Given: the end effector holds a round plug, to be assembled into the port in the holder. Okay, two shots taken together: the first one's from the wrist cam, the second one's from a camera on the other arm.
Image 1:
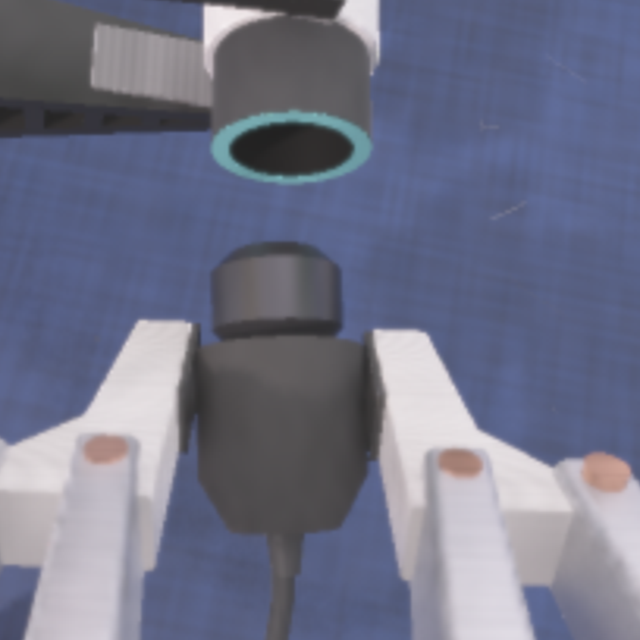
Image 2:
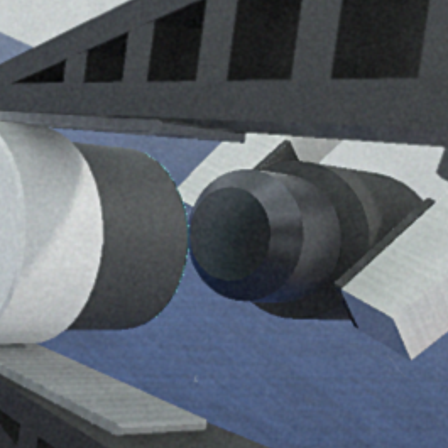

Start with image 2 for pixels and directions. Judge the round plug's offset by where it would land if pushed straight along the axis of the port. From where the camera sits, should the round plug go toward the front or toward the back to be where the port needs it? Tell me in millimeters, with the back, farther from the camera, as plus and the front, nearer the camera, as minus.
+3 mm
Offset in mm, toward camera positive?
3 mm
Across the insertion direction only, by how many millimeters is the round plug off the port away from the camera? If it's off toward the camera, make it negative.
-3 mm
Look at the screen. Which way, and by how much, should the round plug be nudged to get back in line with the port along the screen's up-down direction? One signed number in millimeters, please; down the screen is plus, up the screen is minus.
+1 mm
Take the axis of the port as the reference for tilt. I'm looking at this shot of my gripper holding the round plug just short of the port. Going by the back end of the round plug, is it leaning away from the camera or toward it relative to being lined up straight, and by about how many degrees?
Away from the camera, 3°
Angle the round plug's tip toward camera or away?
away
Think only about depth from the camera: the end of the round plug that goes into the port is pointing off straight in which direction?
Toward the camera
